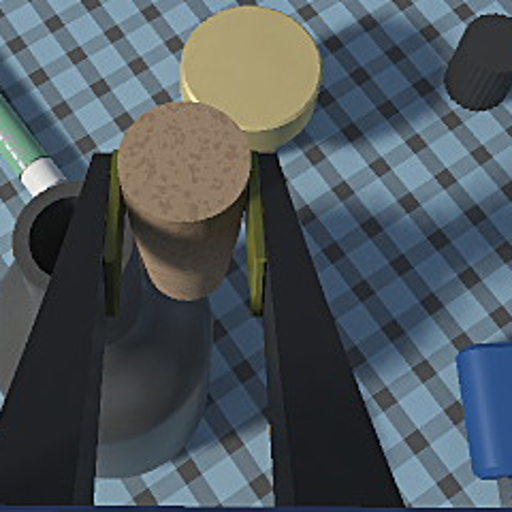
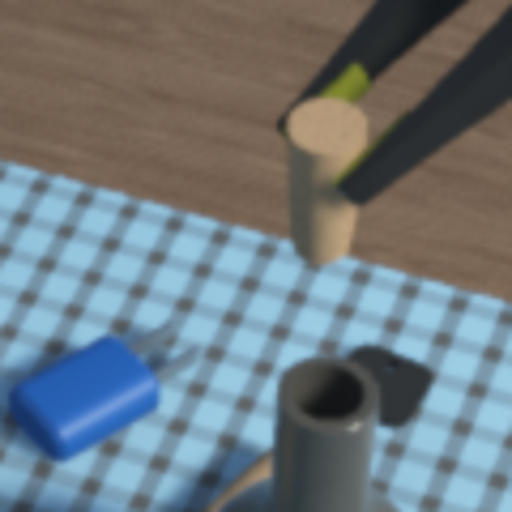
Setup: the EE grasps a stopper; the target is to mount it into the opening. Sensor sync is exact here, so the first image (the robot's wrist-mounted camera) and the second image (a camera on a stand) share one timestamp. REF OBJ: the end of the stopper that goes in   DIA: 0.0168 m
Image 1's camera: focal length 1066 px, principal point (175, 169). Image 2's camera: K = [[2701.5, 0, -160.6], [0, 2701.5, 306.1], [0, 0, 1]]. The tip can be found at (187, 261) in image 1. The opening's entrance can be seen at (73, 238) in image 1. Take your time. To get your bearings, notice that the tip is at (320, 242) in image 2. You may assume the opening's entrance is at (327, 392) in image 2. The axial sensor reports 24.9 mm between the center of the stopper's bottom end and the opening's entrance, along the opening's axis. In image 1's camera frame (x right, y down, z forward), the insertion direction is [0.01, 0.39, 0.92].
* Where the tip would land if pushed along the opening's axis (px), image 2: (314, 313)
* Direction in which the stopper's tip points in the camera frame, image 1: [0.02, 0.42, 0.91]
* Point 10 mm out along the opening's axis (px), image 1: (68, 220)
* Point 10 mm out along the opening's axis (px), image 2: (330, 364)
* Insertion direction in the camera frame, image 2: [0.08, 0.67, 0.74]
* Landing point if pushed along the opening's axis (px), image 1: (187, 302)
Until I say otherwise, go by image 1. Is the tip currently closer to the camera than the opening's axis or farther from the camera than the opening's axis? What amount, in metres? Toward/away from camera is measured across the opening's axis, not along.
0.016 m closer
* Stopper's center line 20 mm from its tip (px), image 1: (185, 215)
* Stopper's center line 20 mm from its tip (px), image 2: (324, 184)
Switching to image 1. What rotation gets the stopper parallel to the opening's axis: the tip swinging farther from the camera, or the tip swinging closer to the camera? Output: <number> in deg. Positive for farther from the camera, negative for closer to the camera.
2
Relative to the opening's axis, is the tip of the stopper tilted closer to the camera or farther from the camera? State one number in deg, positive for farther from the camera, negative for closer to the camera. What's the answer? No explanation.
-2
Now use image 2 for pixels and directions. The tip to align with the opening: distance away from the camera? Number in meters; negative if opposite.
-0.025
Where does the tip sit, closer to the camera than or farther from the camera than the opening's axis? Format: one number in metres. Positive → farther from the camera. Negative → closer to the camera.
0.025
